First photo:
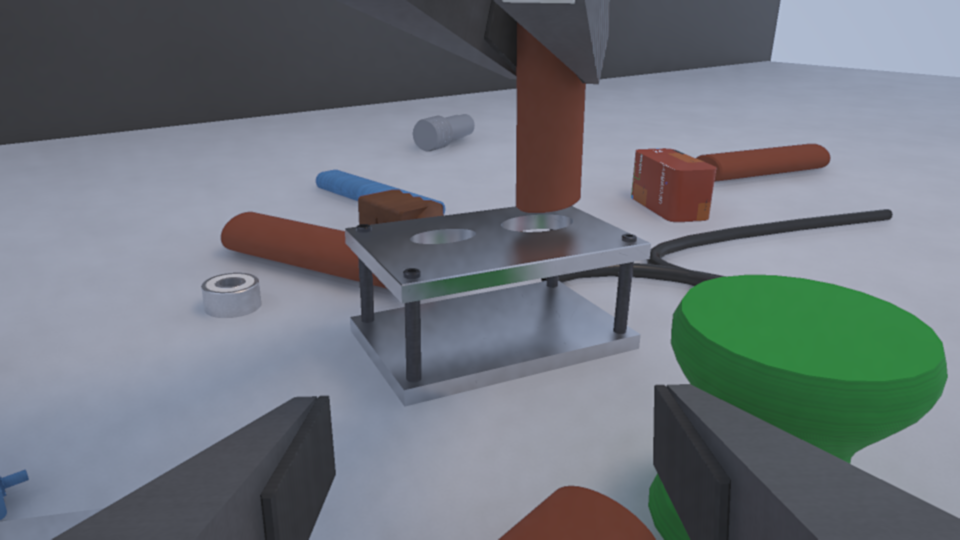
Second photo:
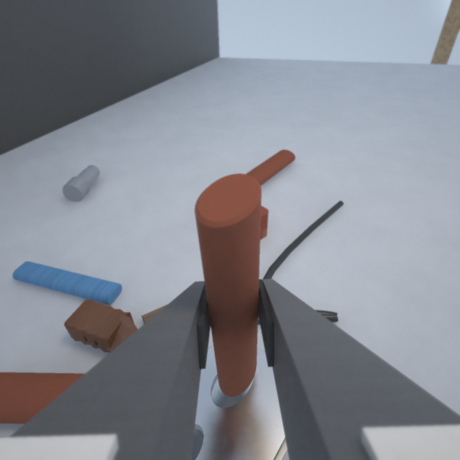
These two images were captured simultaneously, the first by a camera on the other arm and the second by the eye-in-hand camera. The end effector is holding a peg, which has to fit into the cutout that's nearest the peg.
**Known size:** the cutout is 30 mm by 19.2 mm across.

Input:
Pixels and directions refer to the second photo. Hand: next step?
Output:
Roll the peg 16° clockwise, as seen from its top. Shift the peg 3 mm left and 3 mm closer to the camera. Then guide it straight in.
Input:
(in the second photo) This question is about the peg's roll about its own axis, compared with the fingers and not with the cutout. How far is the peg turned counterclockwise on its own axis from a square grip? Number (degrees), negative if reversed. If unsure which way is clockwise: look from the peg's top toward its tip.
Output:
-22
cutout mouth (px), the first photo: (537, 222)
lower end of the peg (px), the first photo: (548, 203)
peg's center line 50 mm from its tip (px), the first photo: (552, 67)
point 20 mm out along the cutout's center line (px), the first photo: (540, 171)
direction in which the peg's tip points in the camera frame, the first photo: [0.01, 0.92, 0.39]
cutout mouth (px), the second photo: (232, 381)
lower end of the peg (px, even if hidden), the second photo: (237, 369)
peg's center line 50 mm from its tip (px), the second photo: (235, 313)
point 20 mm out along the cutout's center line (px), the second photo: (232, 361)
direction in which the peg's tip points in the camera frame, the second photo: [0.04, 0.78, 0.63]
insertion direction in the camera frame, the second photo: [0.03, 0.80, 0.61]
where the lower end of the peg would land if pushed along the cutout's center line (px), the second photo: (237, 376)
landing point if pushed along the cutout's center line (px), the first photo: (547, 221)
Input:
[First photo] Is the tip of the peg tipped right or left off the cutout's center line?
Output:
right
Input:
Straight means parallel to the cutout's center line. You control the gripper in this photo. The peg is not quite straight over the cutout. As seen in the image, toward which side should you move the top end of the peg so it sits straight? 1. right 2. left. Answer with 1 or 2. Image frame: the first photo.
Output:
1
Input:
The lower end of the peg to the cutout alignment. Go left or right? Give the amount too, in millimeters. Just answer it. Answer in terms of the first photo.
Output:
left, 4 mm
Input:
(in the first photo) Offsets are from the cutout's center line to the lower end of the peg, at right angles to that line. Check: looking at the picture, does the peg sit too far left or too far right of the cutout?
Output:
Too far right
